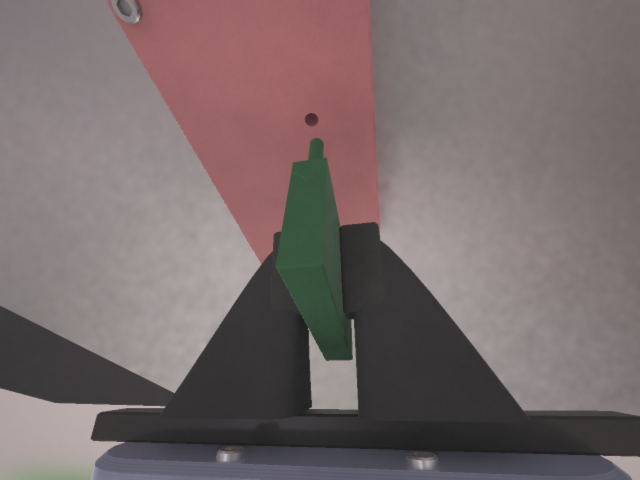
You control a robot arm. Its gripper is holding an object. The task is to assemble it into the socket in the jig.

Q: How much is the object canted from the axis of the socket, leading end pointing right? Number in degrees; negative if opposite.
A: 0
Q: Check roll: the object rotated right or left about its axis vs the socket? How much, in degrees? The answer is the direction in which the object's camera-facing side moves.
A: 0°
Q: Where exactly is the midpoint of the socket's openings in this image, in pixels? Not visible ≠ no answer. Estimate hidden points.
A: [322, 169]
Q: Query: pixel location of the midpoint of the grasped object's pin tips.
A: [328, 194]
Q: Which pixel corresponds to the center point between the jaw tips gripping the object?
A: [327, 235]
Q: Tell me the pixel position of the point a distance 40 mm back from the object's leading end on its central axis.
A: [325, 305]
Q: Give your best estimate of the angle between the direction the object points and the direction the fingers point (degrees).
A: 16°
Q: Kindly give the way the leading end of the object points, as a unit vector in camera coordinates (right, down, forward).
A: [0.04, -0.76, 0.65]
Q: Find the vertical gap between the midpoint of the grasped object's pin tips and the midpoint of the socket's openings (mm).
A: 15.0 mm
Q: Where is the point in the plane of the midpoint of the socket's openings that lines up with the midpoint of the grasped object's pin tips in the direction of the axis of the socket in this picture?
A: [329, 167]
